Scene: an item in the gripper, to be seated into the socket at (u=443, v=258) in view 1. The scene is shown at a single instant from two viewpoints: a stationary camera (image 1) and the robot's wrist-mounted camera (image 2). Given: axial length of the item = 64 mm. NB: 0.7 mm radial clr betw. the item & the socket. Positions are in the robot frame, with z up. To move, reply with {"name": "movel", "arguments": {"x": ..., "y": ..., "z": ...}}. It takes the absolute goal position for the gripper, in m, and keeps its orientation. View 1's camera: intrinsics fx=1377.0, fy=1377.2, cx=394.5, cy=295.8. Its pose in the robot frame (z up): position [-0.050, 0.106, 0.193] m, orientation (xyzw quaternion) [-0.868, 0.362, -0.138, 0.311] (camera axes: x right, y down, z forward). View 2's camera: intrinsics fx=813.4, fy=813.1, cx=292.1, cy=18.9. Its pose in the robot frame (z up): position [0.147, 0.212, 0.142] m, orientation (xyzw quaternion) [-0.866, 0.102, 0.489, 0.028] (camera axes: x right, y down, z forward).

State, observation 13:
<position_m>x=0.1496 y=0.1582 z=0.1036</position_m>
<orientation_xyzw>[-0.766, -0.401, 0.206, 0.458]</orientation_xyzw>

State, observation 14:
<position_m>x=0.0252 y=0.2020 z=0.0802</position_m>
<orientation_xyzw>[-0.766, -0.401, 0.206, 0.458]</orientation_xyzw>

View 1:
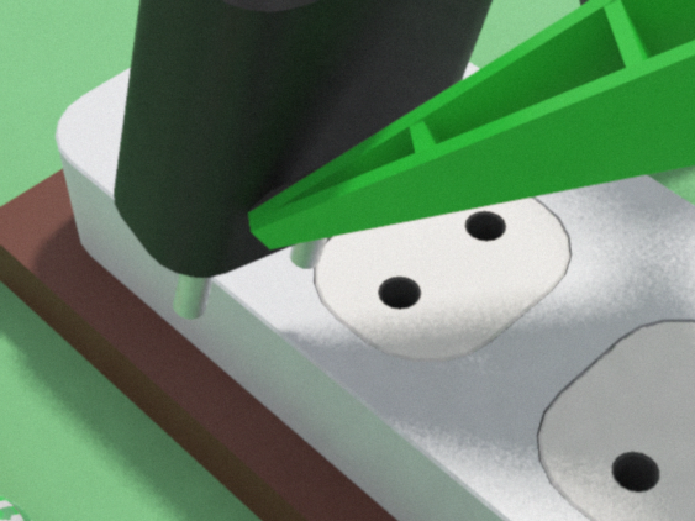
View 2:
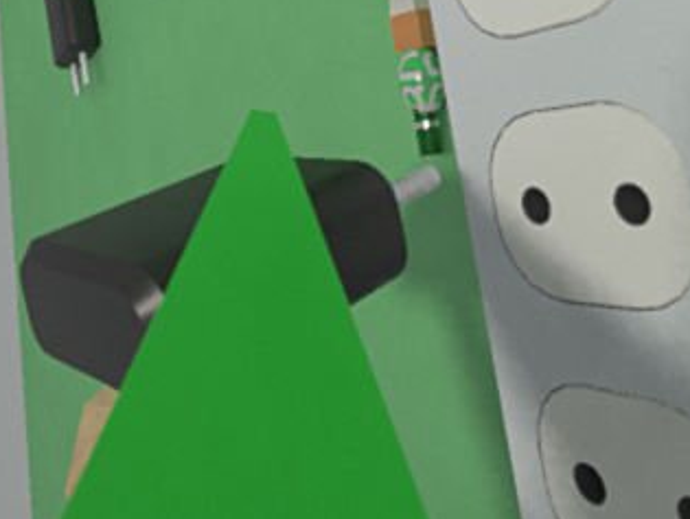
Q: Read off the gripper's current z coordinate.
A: 0.0802

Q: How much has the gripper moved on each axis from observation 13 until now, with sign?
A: x=-0.1244 y=0.0438 z=-0.0234

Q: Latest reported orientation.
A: [-0.766, -0.401, 0.206, 0.458]

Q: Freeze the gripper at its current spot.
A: {"name": "movel", "arguments": {"x": 0.0252, "y": 0.2020, "z": 0.0802}}

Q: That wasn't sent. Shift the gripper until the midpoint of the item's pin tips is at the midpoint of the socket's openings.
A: {"name": "movel", "arguments": {"x": 0.0560, "y": 0.1936, "z": 0.0673}}
